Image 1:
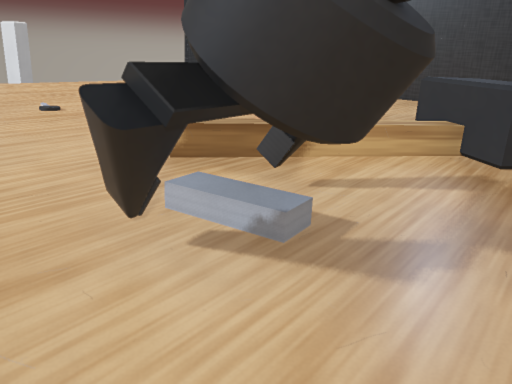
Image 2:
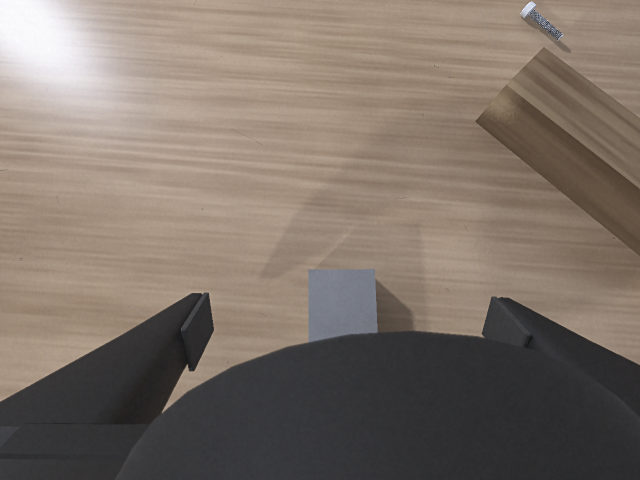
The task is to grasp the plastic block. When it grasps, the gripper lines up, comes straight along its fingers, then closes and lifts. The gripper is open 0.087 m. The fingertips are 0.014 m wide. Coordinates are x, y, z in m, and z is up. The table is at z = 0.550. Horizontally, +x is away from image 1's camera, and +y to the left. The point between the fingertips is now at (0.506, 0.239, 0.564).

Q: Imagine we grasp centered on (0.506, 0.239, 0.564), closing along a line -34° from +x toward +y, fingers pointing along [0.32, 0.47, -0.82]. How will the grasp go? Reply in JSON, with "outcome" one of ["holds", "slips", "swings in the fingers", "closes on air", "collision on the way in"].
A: {"outcome": "holds"}
